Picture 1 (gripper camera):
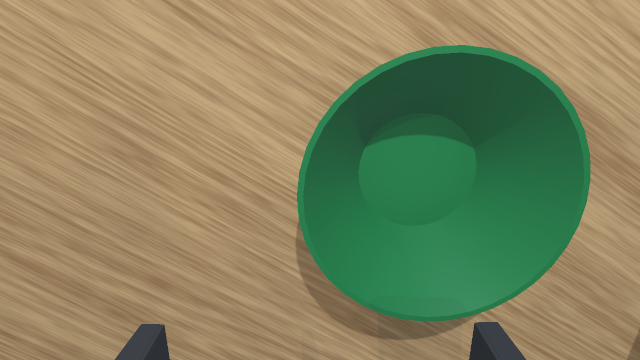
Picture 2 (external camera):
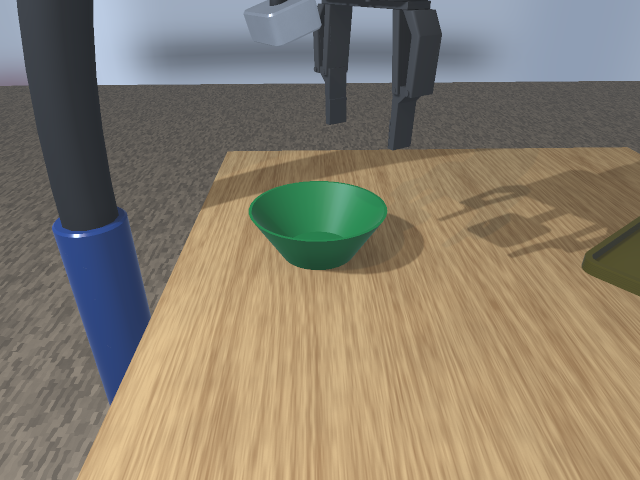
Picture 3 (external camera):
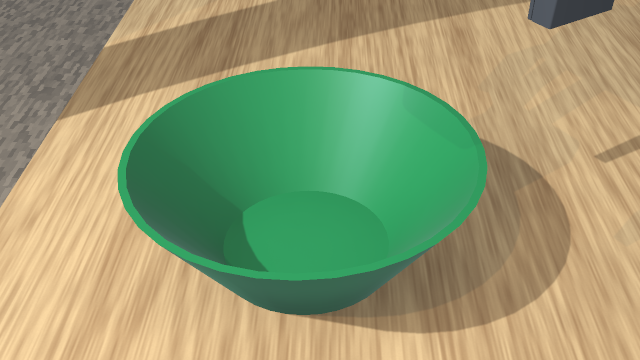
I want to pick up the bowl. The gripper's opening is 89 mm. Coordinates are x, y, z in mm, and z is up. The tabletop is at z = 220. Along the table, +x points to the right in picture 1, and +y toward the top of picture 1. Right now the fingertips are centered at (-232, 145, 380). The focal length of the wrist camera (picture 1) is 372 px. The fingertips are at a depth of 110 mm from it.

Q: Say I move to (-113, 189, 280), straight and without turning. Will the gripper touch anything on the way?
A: No

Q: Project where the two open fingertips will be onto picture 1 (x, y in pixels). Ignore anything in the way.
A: (462, 139) and (633, 139)

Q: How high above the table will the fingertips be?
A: 60 mm

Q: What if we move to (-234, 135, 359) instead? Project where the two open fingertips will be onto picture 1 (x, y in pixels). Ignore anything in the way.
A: (188, 332) and (437, 331)

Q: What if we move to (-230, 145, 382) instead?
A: (175, 358) and (481, 356)

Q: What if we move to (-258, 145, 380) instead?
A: (81, 354) and (382, 352)
